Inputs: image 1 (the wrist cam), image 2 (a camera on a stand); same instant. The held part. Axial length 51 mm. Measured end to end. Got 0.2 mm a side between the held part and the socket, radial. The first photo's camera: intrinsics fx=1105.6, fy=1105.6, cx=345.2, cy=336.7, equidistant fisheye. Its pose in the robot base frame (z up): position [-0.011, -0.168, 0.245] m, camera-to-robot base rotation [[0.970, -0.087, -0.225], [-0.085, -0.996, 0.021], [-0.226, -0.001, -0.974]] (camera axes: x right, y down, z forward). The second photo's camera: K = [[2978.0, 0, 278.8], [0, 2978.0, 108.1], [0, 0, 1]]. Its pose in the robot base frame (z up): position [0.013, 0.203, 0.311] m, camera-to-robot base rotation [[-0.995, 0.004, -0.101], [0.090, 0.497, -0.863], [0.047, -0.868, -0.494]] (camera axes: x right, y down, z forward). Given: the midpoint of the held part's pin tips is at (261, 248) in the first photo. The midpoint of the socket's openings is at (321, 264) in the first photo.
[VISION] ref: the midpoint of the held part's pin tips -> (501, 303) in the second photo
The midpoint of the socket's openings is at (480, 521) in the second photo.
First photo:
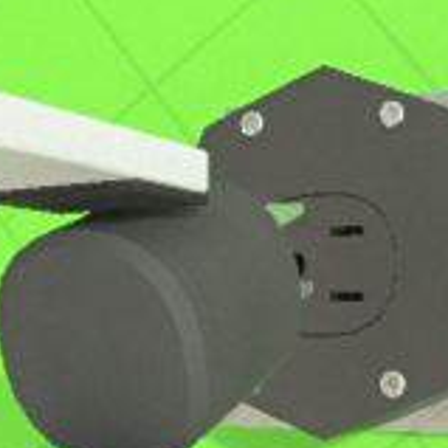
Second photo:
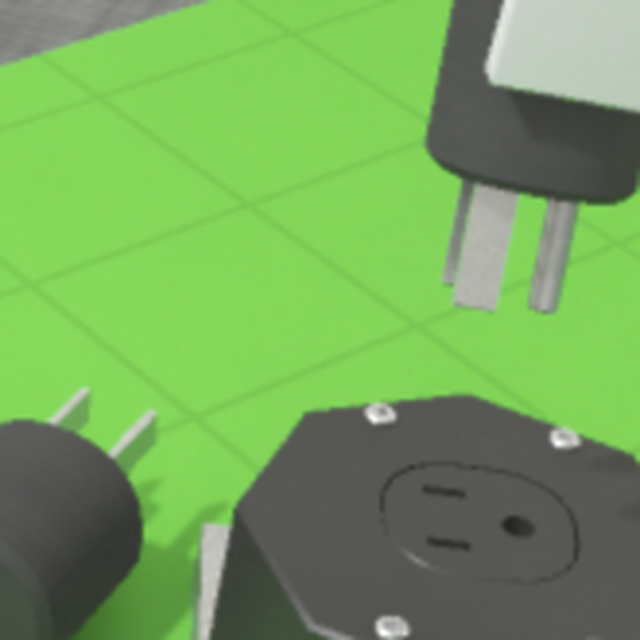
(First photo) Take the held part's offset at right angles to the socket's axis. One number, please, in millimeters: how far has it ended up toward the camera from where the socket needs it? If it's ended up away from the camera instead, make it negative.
+4.5 mm
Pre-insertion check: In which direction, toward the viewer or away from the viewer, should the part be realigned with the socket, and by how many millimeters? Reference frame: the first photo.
Away from the viewer, 4.5 mm
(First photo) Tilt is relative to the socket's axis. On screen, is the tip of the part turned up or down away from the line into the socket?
up
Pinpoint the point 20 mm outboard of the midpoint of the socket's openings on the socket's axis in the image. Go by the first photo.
(281, 257)
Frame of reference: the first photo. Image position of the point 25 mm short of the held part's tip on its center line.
(187, 295)
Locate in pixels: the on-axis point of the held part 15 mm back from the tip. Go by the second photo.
(522, 202)
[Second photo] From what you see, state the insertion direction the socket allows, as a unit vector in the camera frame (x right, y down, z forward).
[-0.16, 0.86, 0.49]
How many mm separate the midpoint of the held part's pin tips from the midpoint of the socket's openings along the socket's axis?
39.0 mm
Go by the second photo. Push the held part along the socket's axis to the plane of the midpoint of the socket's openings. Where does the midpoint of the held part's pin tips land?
(450, 518)
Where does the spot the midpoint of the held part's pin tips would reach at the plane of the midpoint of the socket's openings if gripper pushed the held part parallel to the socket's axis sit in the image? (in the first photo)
(343, 263)
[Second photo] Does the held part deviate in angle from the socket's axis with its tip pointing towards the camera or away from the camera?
towards
